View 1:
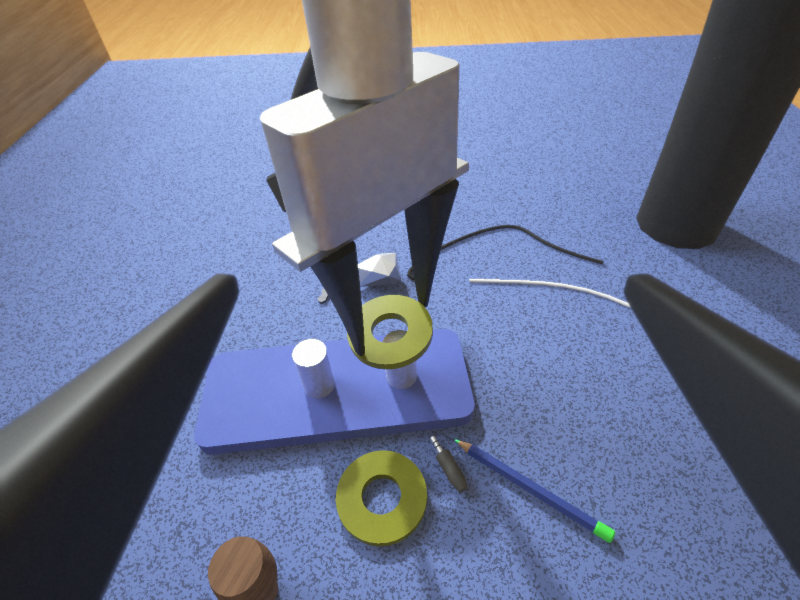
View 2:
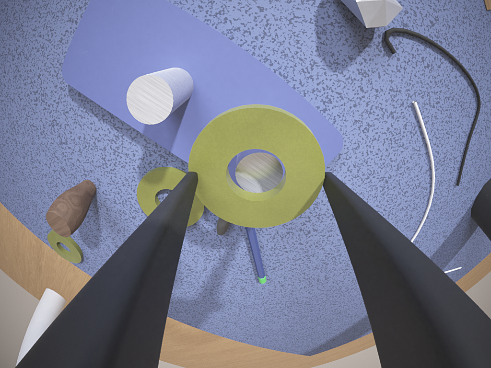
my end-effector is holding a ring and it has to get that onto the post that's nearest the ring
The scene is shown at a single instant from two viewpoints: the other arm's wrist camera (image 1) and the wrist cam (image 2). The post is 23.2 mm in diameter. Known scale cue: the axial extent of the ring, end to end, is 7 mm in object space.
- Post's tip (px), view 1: (399, 342)
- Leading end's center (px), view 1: (390, 333)
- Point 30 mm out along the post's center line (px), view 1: (397, 314)
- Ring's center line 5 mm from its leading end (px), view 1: (389, 328)
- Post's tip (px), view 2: (259, 174)
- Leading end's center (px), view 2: (256, 169)
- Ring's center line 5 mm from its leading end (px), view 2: (256, 174)
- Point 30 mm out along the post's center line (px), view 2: (262, 214)
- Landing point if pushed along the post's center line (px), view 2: (256, 162)
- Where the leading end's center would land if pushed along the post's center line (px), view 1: (391, 339)

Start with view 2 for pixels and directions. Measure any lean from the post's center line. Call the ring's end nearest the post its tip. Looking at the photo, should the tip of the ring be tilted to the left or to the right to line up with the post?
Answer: To the left.

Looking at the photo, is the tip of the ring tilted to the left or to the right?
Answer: To the right.

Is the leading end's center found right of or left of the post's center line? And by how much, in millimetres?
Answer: Left, 1.0 mm

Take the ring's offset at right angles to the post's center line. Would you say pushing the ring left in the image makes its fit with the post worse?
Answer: Yes

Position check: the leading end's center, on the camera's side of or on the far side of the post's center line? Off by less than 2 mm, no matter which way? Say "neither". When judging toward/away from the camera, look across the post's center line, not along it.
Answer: Camera's side

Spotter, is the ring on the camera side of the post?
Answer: Yes

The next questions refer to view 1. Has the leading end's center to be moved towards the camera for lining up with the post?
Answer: Yes
